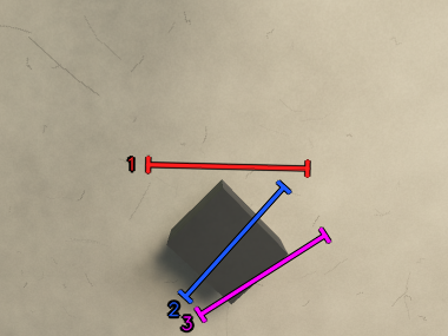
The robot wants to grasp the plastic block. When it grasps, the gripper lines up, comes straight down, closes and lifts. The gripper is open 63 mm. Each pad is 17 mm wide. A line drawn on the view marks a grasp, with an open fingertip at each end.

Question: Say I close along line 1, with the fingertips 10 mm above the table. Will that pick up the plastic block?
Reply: No.
